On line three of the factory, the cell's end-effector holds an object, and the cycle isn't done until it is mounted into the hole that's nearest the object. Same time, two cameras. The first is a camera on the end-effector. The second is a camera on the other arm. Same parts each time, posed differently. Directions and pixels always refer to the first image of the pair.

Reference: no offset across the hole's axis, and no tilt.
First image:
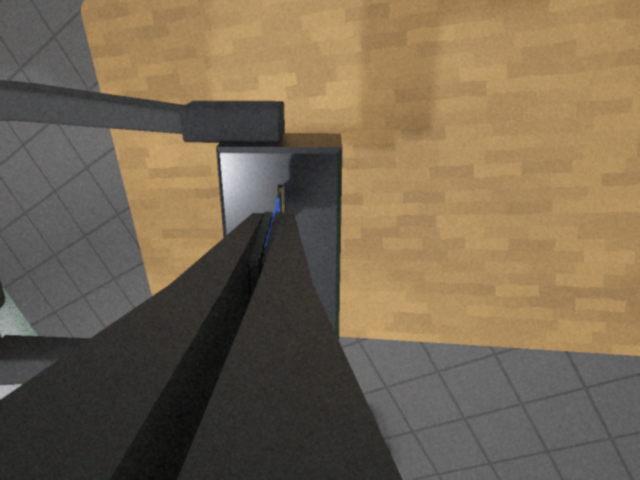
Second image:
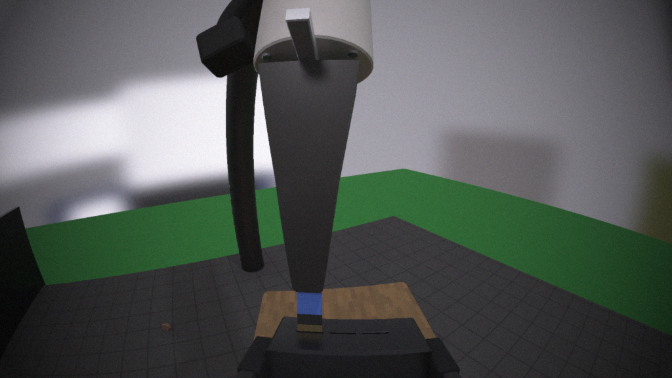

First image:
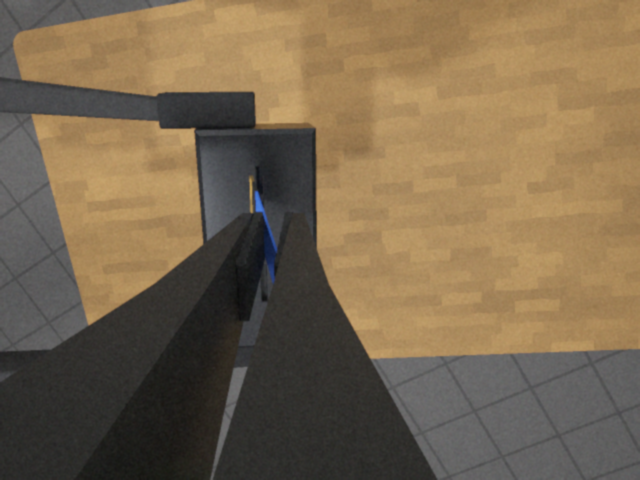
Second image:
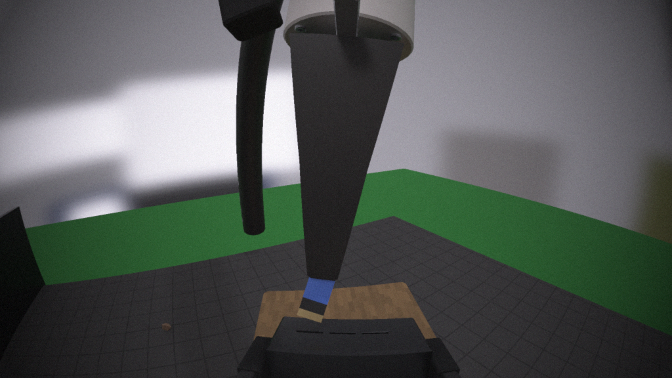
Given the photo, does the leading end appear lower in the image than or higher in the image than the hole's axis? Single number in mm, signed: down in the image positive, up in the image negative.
0.0
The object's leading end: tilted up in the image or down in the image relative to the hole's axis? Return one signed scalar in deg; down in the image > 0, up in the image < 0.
-17
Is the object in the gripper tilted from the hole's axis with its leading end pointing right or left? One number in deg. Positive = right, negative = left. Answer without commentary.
-8
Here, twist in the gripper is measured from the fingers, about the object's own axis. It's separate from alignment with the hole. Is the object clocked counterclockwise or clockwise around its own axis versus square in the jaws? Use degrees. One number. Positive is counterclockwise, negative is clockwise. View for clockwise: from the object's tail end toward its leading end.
-3
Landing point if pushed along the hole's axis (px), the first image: [251, 187]
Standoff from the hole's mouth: 9.1 mm
